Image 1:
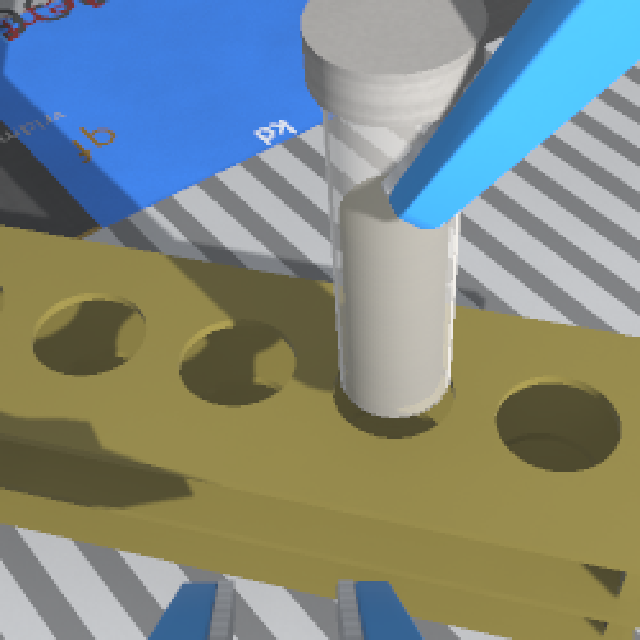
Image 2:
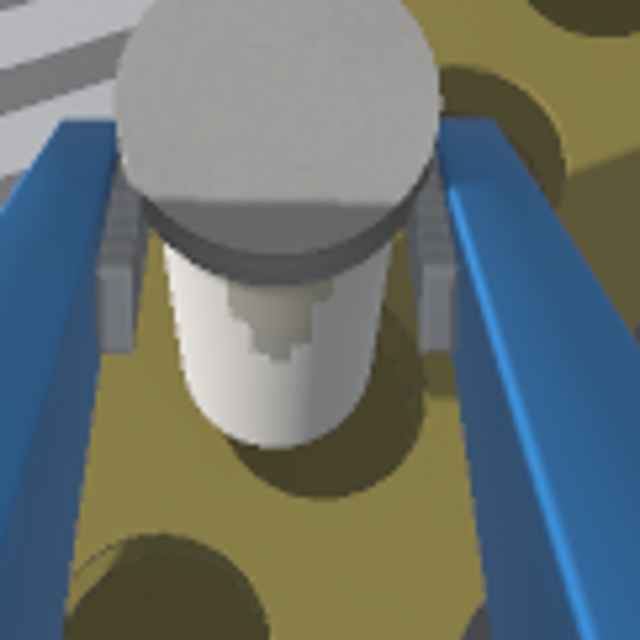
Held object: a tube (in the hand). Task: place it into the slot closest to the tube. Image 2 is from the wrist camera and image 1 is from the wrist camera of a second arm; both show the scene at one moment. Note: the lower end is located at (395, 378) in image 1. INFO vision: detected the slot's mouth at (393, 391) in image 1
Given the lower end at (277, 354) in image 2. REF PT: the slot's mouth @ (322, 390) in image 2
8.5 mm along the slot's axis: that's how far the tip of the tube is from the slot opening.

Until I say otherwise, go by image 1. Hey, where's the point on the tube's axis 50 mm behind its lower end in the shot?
(393, 114)
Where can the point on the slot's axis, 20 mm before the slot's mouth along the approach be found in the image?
(397, 305)
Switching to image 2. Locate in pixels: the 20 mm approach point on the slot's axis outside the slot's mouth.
(332, 343)
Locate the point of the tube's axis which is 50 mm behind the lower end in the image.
(277, 166)
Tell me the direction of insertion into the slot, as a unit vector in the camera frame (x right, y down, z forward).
[-0.06, 0.41, 0.91]
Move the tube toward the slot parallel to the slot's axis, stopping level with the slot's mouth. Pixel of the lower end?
(274, 373)
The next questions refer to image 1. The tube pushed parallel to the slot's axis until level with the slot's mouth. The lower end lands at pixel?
(393, 412)
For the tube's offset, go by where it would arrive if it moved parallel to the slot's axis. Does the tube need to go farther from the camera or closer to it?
Farther from the camera, by 4.7 mm.
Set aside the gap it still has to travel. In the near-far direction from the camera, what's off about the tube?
It's too near the camera.
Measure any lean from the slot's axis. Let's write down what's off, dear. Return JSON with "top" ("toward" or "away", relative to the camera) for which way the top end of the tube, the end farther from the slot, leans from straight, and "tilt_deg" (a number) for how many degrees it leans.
{"top": "toward", "tilt_deg": 2}
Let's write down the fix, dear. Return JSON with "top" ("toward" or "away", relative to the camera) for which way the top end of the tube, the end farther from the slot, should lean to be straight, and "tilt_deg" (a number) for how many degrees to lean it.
{"top": "away", "tilt_deg": 2}
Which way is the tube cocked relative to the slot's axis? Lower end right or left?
Right
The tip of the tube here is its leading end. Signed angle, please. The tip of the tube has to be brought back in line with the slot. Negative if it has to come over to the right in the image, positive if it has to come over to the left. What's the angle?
2°
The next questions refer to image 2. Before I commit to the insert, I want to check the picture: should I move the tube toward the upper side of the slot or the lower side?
Move it toward the lower side in the picture.
